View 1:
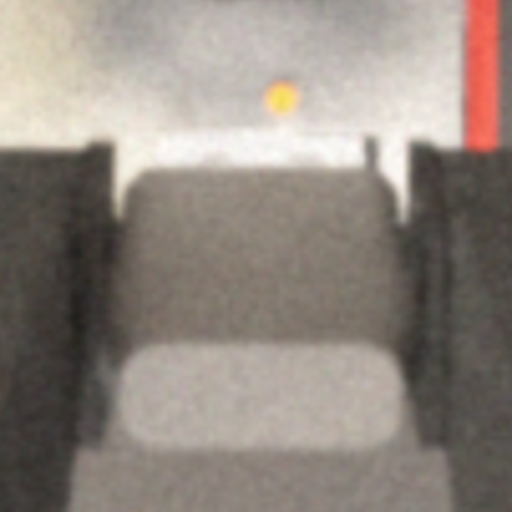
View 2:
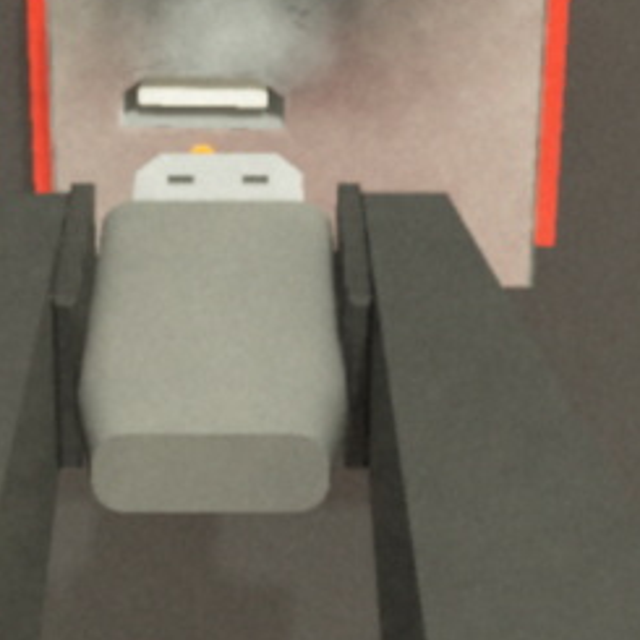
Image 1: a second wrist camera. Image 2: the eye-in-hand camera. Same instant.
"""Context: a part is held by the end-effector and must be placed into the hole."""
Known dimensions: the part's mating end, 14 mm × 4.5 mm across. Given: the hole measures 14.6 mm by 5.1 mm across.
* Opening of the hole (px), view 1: (282,169)
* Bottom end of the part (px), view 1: (260,166)
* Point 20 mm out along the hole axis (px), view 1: (295,268)
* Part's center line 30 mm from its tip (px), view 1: (260,349)
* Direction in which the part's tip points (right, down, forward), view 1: [0.00, -0.17, 0.99]
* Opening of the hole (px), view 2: (202,102)
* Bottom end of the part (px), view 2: (218,176)
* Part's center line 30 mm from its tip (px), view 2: (212,410)
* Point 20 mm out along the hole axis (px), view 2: (187,237)
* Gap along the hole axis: 7.4 mm
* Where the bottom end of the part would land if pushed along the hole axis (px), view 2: (222,129)
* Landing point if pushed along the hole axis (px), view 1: (257,134)
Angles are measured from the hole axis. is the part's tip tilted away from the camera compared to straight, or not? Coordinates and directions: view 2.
yes
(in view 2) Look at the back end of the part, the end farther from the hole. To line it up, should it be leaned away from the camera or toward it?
Away
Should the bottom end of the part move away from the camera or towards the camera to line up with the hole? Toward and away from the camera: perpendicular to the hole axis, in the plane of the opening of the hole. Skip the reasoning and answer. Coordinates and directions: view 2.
Towards
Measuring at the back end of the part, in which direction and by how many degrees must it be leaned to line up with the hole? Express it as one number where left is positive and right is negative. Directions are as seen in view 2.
+1.8°
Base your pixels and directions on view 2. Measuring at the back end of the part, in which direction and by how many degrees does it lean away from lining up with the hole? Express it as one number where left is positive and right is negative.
-1.8°
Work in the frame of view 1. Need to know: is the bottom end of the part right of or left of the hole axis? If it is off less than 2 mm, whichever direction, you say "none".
none
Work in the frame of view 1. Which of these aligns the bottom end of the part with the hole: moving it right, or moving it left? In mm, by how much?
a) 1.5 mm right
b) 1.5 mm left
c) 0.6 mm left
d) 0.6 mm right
a
